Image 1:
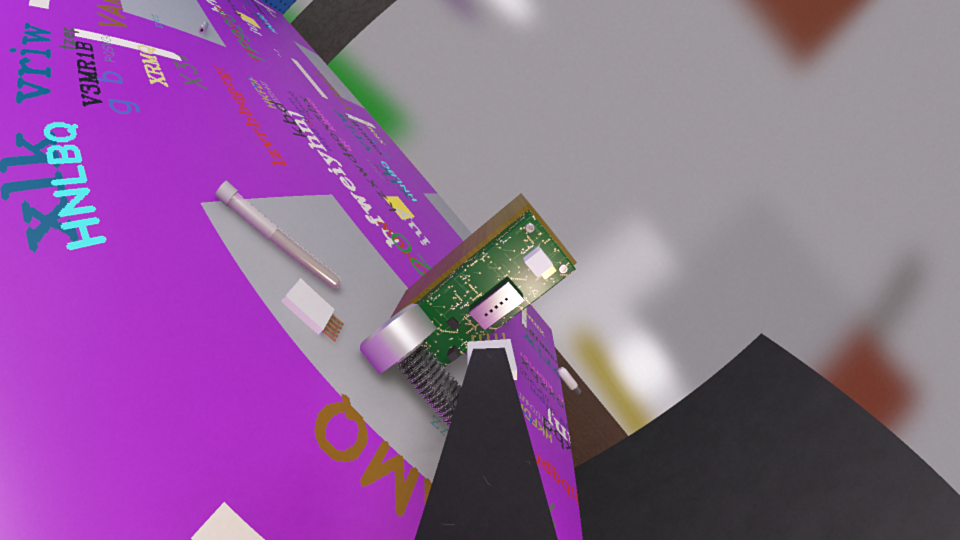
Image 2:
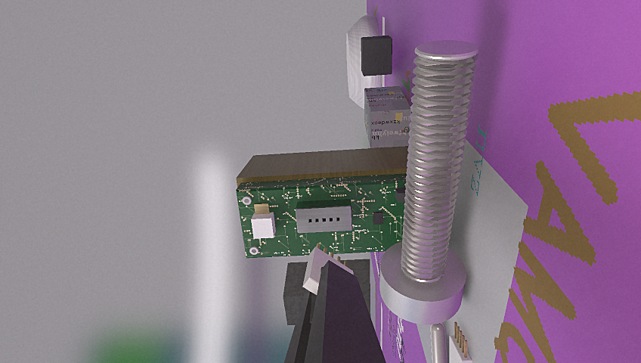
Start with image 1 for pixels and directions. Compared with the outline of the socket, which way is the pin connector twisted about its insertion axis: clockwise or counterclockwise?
It's twisted clockwise.
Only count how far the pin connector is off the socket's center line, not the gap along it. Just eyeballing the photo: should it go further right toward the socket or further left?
It should go further right.
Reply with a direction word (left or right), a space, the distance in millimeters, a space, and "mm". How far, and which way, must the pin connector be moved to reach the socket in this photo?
right 4.3 mm
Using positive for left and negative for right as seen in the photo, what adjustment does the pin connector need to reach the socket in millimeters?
-4.3 mm
